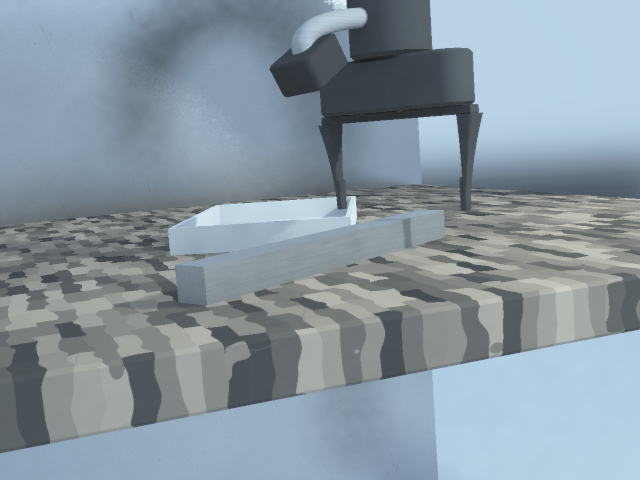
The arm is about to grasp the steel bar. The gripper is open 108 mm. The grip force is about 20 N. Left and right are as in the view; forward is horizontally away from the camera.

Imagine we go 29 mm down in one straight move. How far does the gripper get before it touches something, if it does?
About 6 mm
